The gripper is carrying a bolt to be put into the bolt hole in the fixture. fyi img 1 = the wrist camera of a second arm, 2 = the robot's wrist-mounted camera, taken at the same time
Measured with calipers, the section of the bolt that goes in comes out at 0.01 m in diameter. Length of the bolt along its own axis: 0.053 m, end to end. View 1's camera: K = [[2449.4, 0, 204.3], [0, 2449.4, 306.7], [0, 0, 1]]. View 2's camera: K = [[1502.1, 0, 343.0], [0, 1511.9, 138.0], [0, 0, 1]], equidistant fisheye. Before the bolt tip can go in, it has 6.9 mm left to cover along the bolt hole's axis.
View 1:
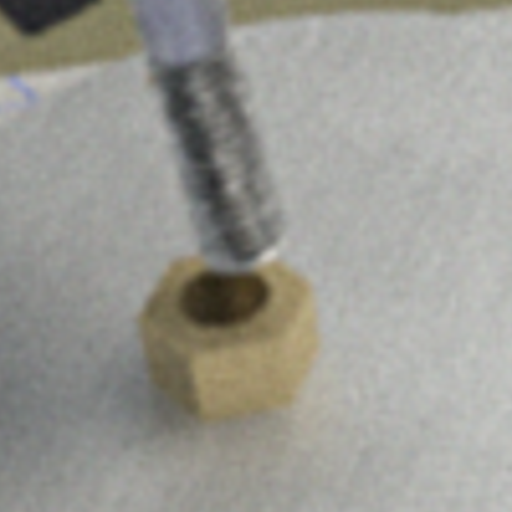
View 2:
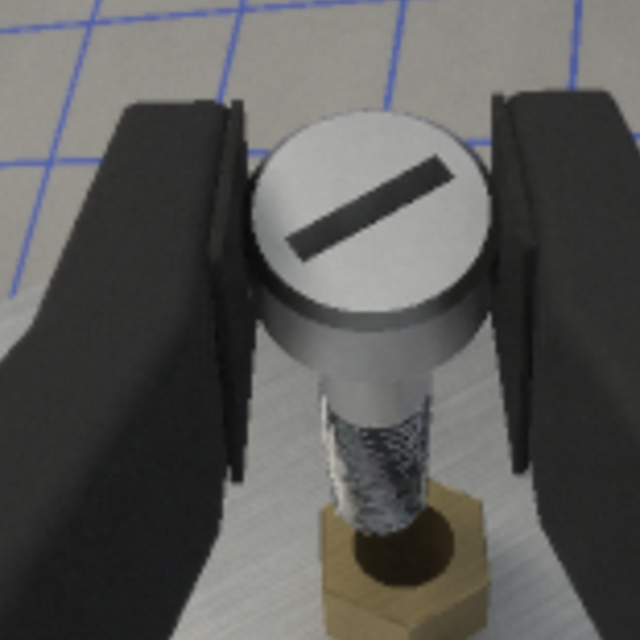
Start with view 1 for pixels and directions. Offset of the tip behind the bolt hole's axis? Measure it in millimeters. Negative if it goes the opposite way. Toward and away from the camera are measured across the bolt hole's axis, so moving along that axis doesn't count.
-0.6
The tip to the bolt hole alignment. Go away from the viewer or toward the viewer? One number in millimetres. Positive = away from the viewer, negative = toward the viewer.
0.6
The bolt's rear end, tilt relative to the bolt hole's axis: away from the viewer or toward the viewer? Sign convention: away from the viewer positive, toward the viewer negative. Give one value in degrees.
8
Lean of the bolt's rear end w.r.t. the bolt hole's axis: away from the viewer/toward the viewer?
Away
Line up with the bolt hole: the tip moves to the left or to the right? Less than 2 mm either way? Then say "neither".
Left
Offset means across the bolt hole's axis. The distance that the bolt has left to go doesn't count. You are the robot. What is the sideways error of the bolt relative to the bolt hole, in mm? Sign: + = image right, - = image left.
+3.2 mm
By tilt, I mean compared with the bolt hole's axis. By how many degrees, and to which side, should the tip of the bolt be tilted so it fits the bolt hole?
5° to the left
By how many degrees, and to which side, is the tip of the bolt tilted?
5° to the right
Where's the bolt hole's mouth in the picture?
(223, 296)
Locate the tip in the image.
(244, 247)
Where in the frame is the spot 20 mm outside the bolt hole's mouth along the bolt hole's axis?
(199, 155)
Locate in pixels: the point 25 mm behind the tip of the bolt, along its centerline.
(190, 49)
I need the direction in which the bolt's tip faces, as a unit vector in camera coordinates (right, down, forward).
[0.23, 0.82, 0.52]
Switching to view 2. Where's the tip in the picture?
(378, 491)
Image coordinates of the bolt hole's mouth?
(403, 543)
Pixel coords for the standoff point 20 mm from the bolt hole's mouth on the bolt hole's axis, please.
(403, 436)
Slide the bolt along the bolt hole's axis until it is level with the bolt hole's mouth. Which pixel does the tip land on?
(379, 526)
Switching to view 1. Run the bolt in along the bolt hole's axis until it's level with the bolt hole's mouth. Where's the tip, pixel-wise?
(252, 295)
